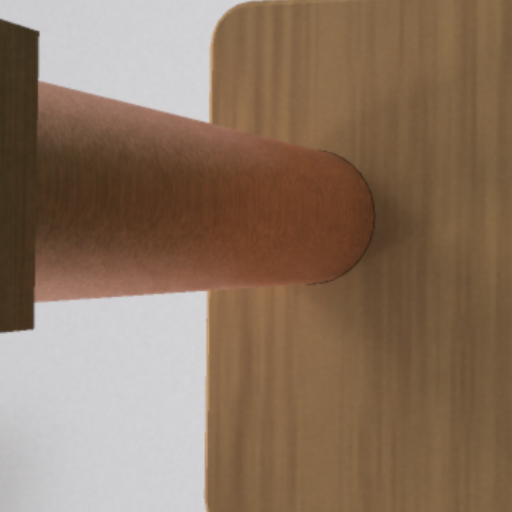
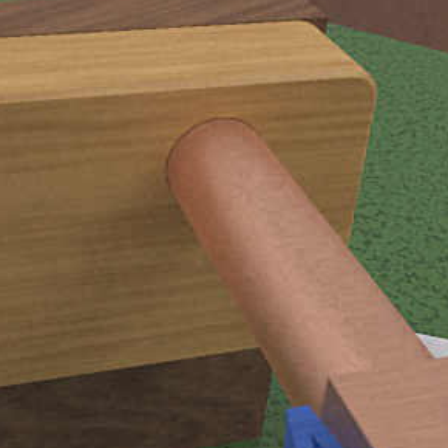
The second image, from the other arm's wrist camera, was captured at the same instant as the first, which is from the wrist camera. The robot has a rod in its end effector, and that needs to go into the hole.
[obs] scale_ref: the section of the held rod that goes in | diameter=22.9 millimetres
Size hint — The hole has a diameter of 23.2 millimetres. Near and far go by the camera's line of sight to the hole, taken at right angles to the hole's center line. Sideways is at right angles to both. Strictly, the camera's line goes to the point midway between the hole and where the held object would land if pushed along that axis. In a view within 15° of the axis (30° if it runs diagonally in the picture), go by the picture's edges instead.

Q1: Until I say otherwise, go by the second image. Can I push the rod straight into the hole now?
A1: Yes. It's lined up and straight, so guide it straight in.
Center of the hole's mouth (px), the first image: (311, 216)
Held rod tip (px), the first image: (311, 216)
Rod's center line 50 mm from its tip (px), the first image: (115, 199)
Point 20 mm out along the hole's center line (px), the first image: (250, 211)
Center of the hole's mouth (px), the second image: (215, 163)
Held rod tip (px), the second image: (215, 164)
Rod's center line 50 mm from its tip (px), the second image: (314, 310)
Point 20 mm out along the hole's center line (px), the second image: (249, 214)
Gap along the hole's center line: 0.2 mm
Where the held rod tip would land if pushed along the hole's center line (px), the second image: (215, 163)
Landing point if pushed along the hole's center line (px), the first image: (311, 216)

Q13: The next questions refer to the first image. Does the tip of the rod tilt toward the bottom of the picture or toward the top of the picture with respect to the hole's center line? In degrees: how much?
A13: 0°

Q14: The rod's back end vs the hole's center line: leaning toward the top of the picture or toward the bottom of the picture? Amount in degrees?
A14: 0°
